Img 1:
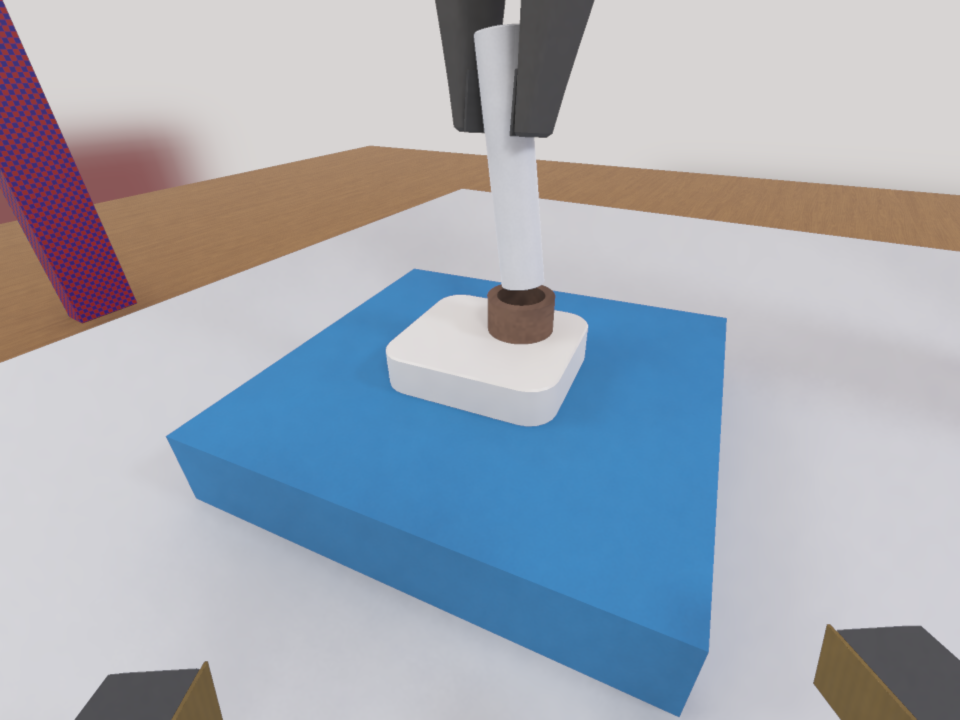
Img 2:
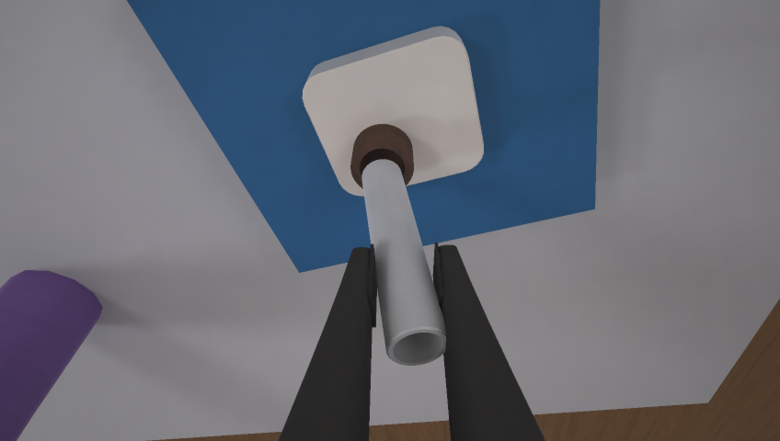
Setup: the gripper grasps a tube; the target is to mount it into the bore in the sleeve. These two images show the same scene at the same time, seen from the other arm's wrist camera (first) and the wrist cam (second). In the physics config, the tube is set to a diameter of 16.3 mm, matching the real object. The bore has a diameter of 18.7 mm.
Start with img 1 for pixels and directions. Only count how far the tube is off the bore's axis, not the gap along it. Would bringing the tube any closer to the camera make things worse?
No
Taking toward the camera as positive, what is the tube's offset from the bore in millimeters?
-0.7 mm
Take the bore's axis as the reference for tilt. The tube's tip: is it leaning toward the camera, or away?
toward
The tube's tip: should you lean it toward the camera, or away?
away
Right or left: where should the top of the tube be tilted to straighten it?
right
